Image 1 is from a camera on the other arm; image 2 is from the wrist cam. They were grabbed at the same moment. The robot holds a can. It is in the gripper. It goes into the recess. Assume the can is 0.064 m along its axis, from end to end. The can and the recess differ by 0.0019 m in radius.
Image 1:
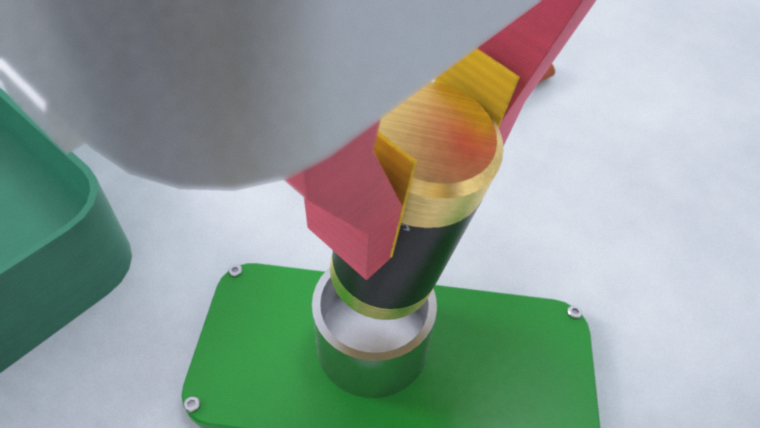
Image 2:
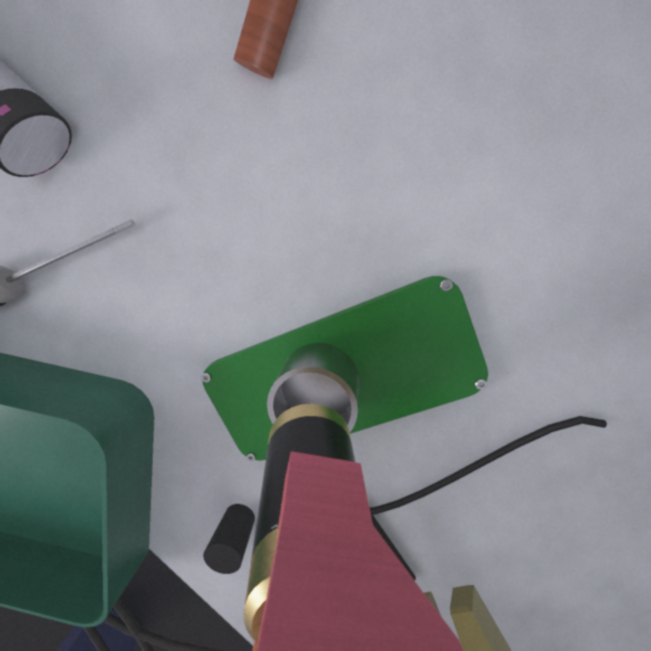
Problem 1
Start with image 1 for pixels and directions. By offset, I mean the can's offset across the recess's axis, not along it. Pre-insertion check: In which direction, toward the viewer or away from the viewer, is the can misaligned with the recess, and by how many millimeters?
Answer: Toward the viewer, 1.2 mm
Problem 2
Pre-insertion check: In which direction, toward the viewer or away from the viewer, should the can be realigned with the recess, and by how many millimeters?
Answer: Away from the viewer, 1.2 mm
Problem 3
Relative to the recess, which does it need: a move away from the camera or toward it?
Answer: away
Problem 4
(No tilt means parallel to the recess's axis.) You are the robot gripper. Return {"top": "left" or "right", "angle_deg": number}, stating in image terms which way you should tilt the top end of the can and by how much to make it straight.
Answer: {"top": "left", "angle_deg": 8}
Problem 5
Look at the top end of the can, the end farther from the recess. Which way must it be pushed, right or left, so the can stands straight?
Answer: Left
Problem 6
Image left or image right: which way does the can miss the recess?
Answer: Image right
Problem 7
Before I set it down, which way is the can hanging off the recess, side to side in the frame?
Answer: Right
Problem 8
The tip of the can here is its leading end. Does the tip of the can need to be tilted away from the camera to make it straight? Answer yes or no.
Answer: no
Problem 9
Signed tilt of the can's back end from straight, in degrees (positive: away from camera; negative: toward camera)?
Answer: -6°
